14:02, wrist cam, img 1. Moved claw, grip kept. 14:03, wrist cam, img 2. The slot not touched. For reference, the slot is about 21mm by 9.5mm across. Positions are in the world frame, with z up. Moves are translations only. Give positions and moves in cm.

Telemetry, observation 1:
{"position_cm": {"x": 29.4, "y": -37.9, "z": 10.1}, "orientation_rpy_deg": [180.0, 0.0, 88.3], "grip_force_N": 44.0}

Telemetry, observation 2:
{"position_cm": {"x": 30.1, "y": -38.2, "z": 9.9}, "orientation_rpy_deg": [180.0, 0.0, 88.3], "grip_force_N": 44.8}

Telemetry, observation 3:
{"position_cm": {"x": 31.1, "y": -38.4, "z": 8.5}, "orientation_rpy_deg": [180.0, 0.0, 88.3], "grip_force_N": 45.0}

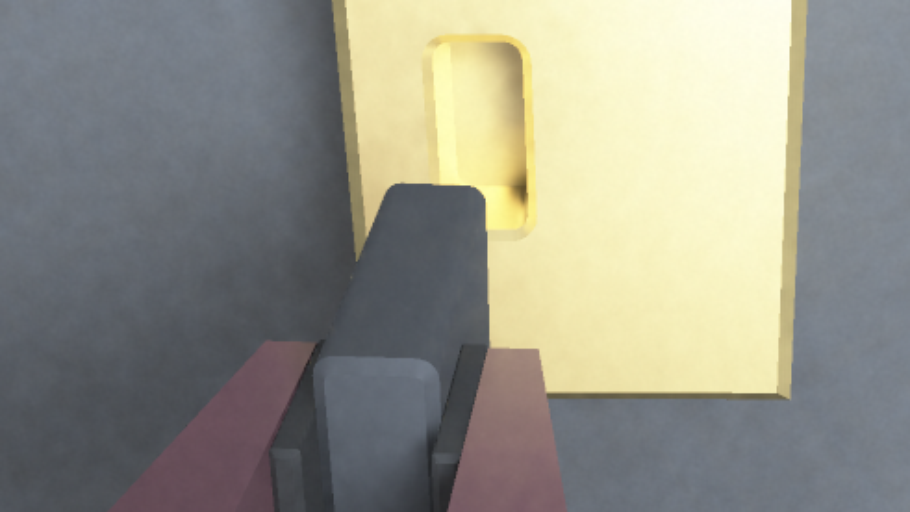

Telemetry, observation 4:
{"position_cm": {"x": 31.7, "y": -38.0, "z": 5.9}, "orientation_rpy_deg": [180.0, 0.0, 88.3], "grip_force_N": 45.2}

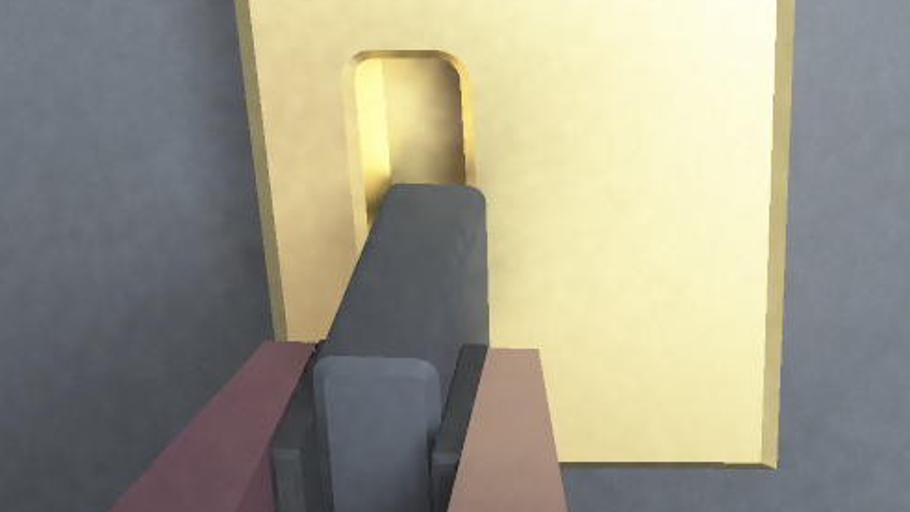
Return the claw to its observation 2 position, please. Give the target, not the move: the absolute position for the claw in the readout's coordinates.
{"x": 30.1, "y": -38.2, "z": 9.9}
